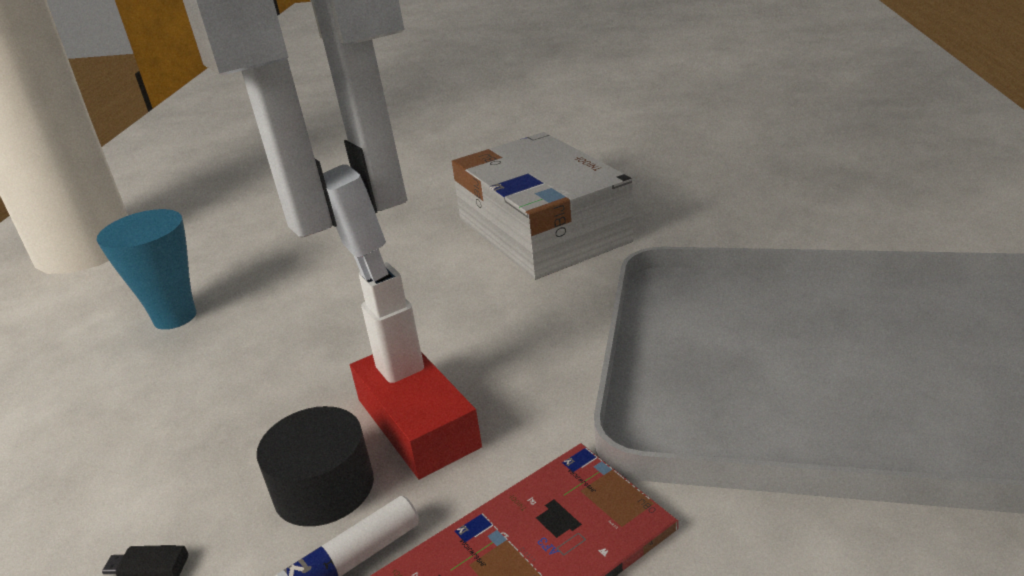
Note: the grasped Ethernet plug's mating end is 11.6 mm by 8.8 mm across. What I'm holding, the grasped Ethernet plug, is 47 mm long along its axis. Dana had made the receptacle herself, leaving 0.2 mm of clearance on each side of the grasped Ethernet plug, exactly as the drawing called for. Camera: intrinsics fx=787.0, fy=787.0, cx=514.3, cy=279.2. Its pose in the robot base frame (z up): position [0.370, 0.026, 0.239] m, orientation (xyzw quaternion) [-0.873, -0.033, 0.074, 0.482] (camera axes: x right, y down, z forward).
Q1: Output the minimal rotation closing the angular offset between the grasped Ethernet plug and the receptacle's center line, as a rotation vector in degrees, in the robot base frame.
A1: [-5, 6, 0]
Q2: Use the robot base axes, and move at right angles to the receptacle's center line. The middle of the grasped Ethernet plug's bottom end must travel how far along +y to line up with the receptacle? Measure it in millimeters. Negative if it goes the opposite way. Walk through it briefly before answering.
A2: Move right ≈ 1.3 mm, along [0.93, 0.38, 0.00]
Move farther from the camera ≈ 1.6 mm, along [-0.38, 0.93, 0.00]
y: 1.3 × 0.38 + 1.6 × 0.93 = 2.0 mm
Answer: 2.0
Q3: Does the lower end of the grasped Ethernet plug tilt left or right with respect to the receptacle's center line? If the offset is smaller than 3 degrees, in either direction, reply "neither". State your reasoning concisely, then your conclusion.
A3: Lower end at (376, 272)
30 mm back along its center line: (352, 212)
If it were straight, that would be at (361, 208)
The difference has a component of 10.2 px left
At about 2.55 px/mm, that's 10.2 / 2.55 = 4.0 mm
Its top leans asin(4.0 / 30) = 8° that way, so its lower end points right
Answer: Right
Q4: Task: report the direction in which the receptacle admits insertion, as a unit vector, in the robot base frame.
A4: [0.00, 0.00, -1.00]
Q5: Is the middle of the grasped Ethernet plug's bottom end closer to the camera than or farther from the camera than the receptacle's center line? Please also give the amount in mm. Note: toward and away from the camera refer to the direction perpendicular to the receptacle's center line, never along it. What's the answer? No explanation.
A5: 1.6 mm closer
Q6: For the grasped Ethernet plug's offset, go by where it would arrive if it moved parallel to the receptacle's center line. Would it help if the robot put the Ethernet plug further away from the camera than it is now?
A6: Yes
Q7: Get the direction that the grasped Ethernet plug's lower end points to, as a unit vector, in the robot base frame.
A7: [0.11, 0.09, -0.99]
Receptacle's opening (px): (379, 273)
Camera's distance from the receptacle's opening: 33.7 cm
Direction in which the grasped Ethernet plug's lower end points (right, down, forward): [0.21, 0.79, 0.58]
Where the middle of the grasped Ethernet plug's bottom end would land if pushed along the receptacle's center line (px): (376, 276)
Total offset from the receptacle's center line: 2.0 mm
